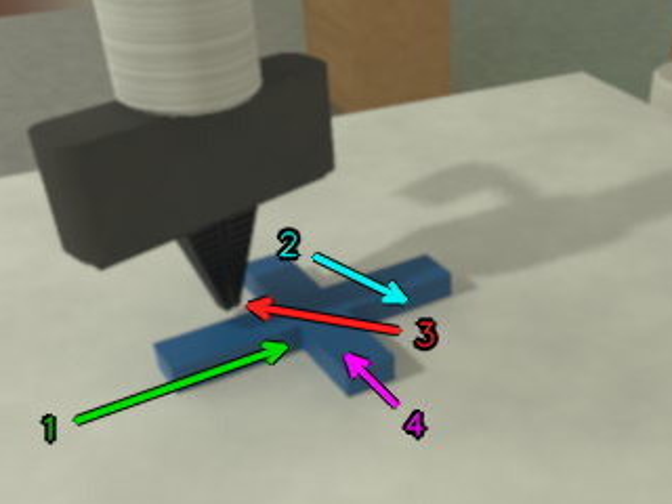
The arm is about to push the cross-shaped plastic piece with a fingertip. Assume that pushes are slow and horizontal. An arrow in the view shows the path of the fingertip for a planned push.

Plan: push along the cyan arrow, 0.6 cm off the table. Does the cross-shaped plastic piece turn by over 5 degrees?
Yes
